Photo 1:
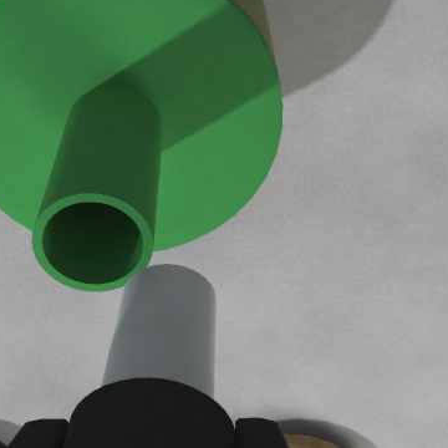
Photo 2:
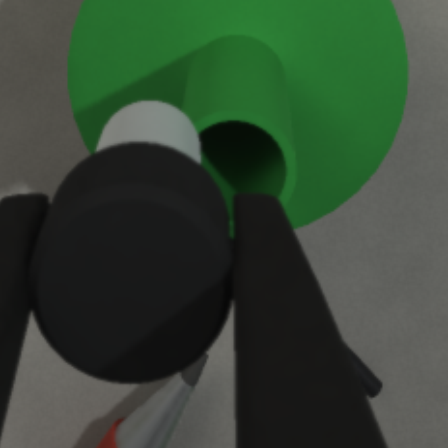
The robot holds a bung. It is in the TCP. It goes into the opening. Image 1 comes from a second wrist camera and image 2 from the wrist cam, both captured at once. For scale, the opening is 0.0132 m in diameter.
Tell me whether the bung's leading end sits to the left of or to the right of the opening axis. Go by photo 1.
Right

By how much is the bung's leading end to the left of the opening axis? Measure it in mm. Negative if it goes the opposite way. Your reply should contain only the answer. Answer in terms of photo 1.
-11

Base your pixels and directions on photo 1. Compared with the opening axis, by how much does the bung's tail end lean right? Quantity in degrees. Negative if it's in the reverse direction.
-3

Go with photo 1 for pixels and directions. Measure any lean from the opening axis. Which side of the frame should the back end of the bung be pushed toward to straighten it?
Right

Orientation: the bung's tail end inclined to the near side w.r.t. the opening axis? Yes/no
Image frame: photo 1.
No

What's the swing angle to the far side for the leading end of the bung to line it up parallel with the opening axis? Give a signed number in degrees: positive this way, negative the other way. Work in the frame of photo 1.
+3

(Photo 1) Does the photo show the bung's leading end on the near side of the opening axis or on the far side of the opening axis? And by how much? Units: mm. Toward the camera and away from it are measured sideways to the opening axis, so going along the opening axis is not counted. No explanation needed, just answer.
3 mm to the far side
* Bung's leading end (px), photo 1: x=169, y=300
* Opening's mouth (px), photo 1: x=92, y=244
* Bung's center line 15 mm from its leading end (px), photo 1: x=157, y=393
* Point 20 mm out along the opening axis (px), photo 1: x=71, y=353
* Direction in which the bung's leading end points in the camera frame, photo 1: [0.03, -0.50, 0.87]
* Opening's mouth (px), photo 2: x=234, y=170
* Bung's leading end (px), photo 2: x=149, y=150
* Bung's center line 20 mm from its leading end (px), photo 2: x=139, y=227
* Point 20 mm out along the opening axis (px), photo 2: x=231, y=256
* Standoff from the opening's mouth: 6 mm
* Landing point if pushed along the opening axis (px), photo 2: x=154, y=131
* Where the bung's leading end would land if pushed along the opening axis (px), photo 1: x=170, y=273

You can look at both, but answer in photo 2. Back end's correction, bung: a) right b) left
b

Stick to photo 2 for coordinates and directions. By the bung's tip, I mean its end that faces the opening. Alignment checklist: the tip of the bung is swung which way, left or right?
left
